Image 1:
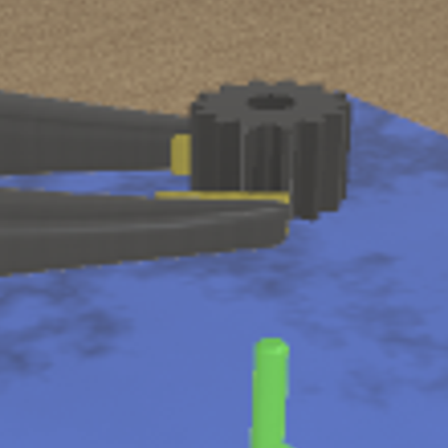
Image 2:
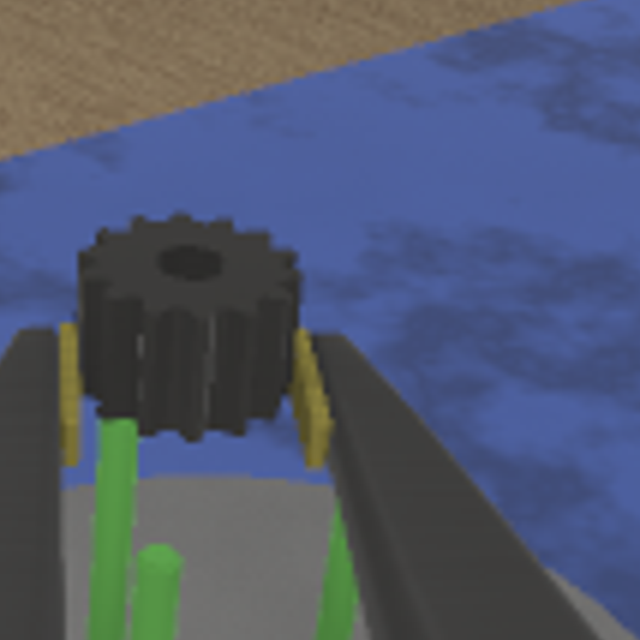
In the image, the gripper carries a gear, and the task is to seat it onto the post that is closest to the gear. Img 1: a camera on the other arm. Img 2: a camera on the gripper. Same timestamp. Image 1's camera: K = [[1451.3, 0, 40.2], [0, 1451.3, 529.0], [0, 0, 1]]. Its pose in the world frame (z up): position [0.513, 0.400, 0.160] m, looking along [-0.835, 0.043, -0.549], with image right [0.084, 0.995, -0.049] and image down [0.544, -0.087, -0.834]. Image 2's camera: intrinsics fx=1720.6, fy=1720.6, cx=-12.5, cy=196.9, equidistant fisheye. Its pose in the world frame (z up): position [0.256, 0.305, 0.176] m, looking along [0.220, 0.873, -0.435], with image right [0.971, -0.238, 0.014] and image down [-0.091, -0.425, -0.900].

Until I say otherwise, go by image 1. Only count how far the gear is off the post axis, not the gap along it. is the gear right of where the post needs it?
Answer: no

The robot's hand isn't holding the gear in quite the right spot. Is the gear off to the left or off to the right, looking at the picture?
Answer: It's off to the left.

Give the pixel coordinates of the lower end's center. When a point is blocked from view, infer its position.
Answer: (267, 197)

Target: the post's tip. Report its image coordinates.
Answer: (271, 342)

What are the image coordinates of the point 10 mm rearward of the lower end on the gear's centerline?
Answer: (269, 130)

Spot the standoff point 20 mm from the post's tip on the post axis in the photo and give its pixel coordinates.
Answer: (276, 219)

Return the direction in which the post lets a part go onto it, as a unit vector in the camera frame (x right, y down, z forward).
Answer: [0.05, 0.83, 0.55]

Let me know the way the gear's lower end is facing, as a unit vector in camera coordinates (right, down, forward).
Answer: [0.05, 0.83, 0.55]

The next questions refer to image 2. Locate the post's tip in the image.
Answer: (159, 554)

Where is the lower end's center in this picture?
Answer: (181, 382)

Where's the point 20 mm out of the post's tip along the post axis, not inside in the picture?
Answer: (171, 403)

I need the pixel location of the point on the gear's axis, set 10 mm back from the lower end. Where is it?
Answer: (188, 297)

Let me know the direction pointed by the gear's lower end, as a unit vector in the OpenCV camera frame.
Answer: [-0.01, 0.90, 0.43]

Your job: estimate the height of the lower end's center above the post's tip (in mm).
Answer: 23.7 mm

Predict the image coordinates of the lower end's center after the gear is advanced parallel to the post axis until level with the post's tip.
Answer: (166, 562)

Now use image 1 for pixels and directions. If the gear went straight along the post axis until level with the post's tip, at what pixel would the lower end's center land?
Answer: (261, 344)

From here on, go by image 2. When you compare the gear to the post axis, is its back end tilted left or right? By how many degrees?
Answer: 0°
